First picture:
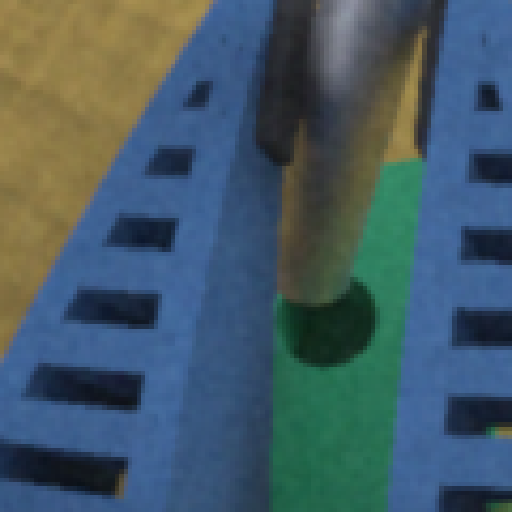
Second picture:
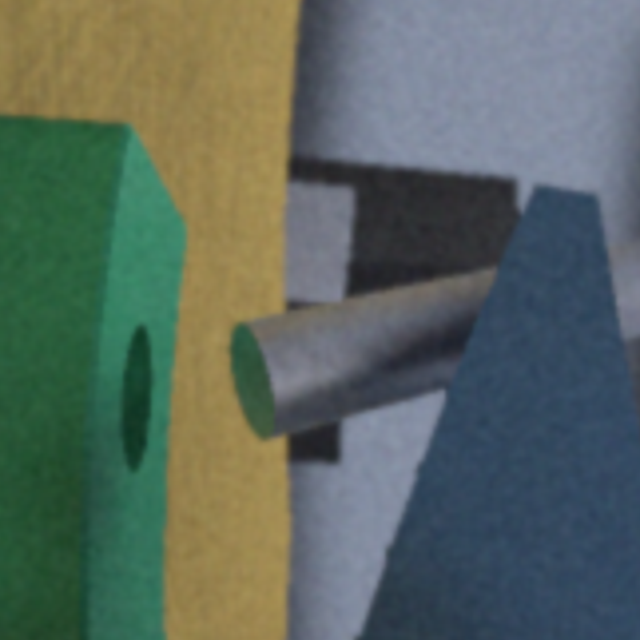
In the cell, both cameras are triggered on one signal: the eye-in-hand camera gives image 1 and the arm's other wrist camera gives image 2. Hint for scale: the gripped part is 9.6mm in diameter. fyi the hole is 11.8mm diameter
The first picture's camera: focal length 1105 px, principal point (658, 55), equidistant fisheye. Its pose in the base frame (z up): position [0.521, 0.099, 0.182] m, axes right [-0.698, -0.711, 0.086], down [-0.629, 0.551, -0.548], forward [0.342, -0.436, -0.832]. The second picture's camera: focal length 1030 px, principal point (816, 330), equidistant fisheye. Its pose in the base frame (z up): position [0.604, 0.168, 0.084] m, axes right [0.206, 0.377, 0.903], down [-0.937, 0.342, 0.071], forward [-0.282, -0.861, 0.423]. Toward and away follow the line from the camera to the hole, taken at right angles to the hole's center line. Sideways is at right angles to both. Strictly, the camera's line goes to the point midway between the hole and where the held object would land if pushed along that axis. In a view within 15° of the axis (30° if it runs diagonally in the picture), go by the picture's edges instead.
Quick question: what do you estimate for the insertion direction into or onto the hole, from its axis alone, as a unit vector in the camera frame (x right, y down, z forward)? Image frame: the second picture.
[-0.90, -0.07, -0.42]

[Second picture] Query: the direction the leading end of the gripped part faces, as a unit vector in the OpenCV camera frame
[-0.61, 0.20, -0.76]

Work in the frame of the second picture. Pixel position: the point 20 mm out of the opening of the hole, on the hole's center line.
(375, 414)

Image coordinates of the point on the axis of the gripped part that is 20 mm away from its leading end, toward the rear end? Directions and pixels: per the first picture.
(341, 123)

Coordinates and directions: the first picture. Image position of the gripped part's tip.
(305, 270)

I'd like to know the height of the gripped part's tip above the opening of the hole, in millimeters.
10

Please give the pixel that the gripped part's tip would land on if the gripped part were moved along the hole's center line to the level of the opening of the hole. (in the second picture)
(139, 373)

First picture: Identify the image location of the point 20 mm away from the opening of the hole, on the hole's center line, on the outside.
(288, 247)

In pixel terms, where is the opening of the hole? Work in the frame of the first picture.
(326, 318)

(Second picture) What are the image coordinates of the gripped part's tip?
(251, 382)

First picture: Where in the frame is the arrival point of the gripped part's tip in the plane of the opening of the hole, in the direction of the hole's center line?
(322, 302)

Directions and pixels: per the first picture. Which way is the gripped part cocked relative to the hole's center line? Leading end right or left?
left

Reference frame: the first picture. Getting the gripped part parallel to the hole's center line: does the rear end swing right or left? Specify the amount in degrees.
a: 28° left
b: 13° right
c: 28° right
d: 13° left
a

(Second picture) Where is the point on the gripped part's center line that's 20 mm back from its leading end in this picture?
(454, 331)

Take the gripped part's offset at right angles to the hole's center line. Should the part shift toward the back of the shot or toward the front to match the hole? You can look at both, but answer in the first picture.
Toward the front

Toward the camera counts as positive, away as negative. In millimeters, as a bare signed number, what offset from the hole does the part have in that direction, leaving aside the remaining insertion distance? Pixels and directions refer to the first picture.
-2

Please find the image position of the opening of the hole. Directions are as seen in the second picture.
(137, 398)

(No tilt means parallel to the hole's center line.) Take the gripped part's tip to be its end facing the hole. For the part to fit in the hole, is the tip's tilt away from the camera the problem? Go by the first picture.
No

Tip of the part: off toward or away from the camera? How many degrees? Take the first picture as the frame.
Toward, 12°

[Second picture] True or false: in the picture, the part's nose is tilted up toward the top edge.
False

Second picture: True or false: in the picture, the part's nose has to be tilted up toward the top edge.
True
